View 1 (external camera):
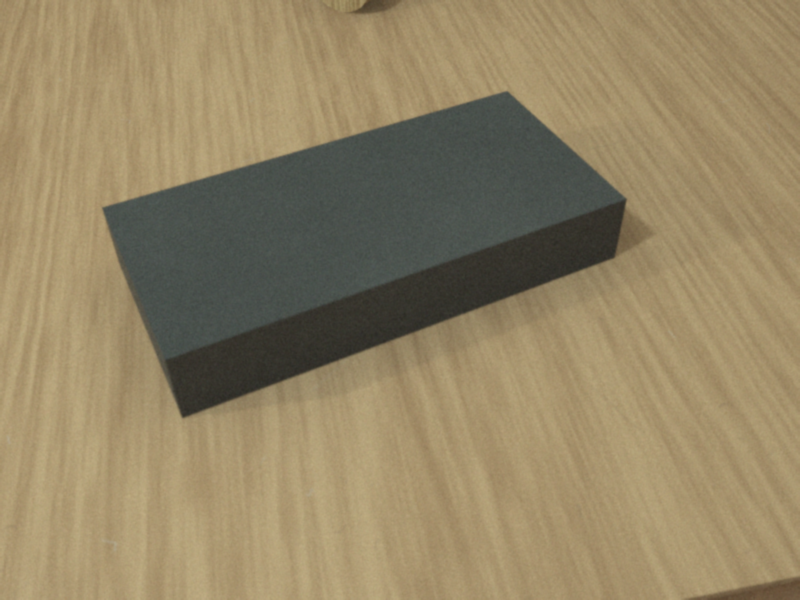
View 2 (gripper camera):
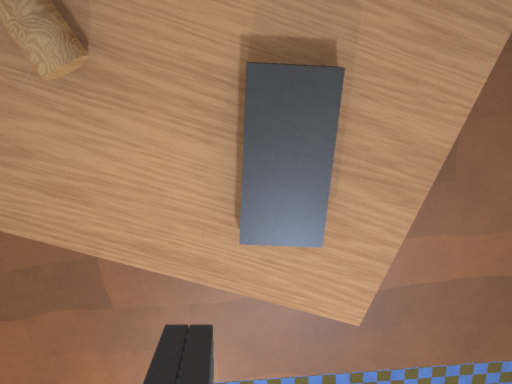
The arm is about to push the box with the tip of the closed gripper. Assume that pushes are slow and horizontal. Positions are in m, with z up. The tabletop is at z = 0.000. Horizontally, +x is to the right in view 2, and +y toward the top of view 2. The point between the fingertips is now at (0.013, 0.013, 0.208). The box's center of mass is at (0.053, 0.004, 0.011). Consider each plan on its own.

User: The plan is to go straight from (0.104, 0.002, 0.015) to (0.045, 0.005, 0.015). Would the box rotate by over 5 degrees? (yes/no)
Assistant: no

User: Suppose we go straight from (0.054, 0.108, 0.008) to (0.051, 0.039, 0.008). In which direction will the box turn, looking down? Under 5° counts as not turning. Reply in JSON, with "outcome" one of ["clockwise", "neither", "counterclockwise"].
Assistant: {"outcome": "neither"}

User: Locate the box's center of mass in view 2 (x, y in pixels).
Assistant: (286, 159)

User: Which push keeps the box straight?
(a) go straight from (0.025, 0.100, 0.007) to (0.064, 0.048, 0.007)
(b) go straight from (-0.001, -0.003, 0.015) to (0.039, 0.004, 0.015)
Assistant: (b)

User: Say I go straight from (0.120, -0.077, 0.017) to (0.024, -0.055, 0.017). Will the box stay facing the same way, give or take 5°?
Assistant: No.

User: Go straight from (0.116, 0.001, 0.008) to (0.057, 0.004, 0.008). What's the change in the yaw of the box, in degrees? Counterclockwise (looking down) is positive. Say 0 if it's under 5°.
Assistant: 0

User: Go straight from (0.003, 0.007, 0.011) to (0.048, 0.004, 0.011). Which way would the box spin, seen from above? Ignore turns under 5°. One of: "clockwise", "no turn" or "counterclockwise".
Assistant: no turn

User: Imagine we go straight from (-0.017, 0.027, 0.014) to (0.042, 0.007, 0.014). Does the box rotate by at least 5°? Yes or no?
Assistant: No

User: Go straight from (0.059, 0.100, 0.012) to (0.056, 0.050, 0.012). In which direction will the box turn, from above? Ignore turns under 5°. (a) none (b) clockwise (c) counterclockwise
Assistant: a

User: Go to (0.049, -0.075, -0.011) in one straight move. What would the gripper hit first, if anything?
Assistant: The box
